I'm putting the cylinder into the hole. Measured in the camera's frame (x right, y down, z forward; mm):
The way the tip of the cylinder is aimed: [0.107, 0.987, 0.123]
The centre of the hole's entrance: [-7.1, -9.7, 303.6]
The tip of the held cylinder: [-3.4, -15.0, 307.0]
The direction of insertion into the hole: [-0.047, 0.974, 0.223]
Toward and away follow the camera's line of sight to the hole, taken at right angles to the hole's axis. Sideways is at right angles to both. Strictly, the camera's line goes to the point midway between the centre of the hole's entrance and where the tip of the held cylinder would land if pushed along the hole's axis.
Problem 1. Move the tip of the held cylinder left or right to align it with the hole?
left
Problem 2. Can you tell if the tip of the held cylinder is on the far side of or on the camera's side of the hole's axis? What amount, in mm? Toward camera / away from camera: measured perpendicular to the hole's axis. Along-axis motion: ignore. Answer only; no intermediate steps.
far side, 4.4 mm
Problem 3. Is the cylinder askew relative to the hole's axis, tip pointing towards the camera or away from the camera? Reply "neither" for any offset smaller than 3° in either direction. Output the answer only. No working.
towards
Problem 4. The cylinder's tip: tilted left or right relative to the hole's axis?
right
